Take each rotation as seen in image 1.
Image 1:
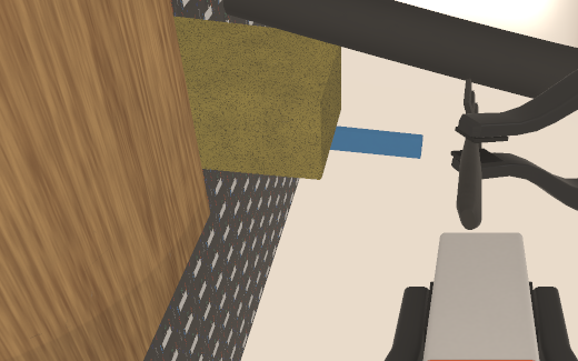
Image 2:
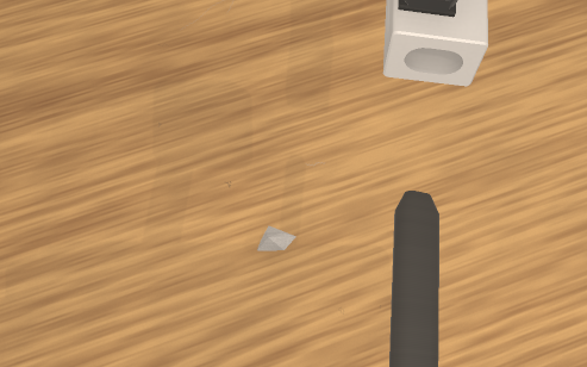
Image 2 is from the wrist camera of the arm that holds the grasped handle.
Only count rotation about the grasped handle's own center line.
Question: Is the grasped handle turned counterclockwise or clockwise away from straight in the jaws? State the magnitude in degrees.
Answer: 25° counterclockwise
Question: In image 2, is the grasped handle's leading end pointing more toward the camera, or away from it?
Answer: away
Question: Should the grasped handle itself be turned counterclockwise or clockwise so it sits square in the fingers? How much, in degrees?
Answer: 25° clockwise
